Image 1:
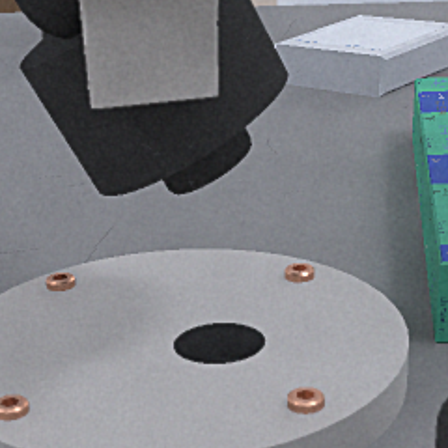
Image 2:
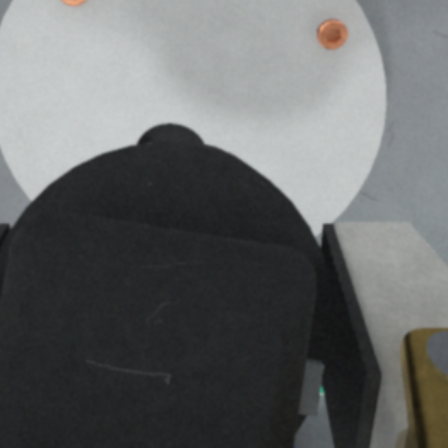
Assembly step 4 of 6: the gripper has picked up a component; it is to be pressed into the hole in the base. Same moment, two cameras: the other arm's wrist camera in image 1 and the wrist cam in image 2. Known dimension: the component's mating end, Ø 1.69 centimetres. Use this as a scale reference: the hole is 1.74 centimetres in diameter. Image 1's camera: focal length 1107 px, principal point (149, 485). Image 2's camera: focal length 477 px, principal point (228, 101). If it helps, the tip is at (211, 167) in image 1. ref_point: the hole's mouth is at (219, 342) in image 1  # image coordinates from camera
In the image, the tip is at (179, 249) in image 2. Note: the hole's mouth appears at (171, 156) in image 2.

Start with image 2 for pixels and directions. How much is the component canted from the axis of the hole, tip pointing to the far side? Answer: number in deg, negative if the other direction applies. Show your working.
If it were straight, the component would be seen about 40° from end-on
It's seen about 13° from end-on
Its back end leans 40 - 13 = 27° to the near side, so its tip points to the far side
Answer: +27
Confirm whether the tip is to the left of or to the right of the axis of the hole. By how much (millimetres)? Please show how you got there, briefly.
Tip at (179, 249), hole at (171, 156)
Gap along the axis ≈ 31.8 mm
Pushed straight in, it lands at (192, 159)
Its miss has a component of 21.2 px right
Scale that way ≈ 4.25 px/mm
Offset = 21.2 / 4.25 = 5.0 mm
Answer: 5.0 mm right
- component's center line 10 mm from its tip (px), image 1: (182, 117)
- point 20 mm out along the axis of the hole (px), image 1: (214, 241)
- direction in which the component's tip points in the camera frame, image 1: [0.52, 0.72, 0.46]
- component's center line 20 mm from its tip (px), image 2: (170, 284)
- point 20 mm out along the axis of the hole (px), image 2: (159, 206)
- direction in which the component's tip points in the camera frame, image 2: [-0.04, 0.07, 1.00]
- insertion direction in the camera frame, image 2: [0.00, -0.38, 0.92]
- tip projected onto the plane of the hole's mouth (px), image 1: (219, 331)
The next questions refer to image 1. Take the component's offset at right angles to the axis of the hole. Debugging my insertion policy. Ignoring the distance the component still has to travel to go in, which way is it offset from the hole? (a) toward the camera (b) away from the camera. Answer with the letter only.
b
